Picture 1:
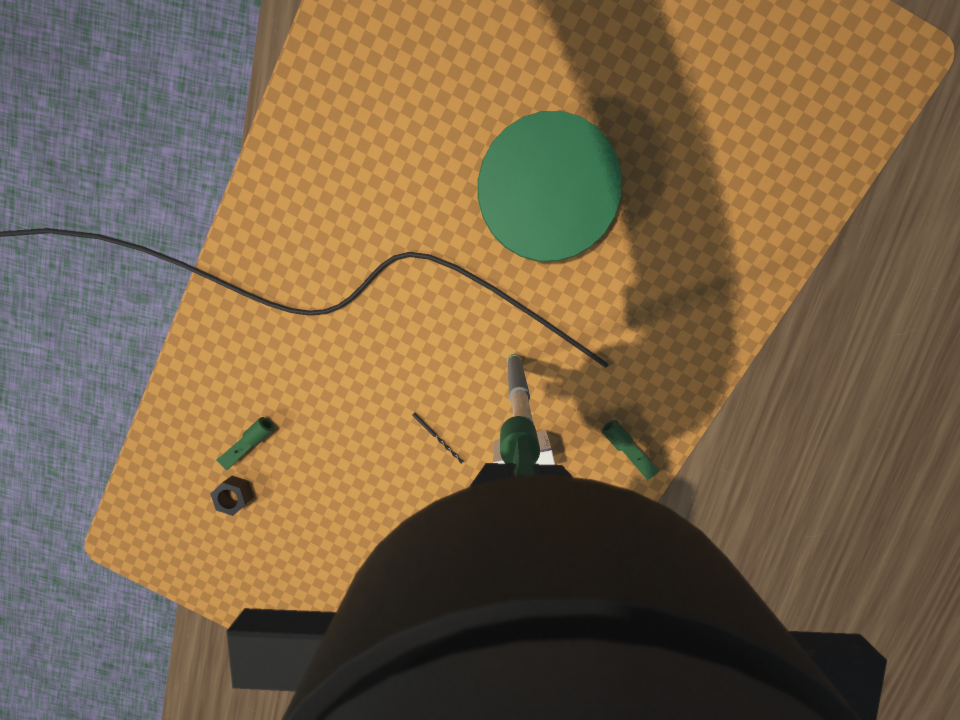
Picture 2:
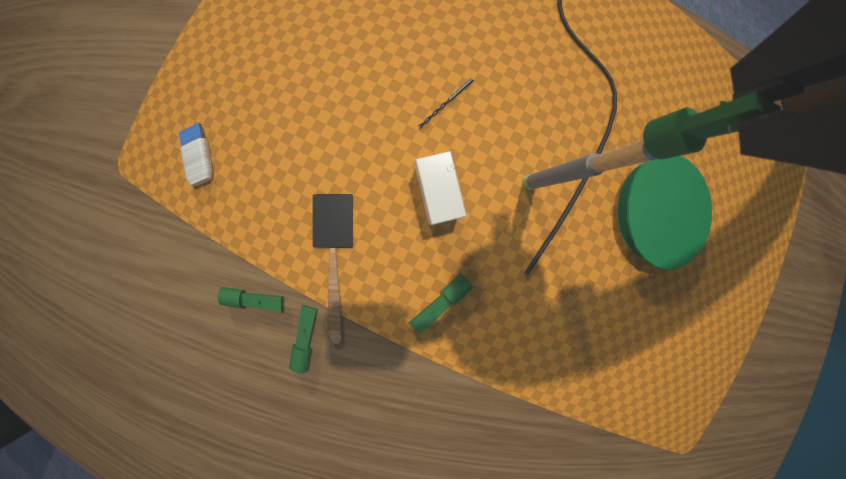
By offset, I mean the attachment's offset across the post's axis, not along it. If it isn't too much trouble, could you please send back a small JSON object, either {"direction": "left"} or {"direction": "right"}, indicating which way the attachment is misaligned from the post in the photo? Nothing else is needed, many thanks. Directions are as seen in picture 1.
{"direction": "left"}
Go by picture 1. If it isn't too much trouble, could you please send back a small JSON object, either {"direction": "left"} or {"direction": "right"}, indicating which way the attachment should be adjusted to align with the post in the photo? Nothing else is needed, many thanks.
{"direction": "right"}
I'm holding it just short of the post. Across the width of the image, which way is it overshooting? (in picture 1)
To the left.
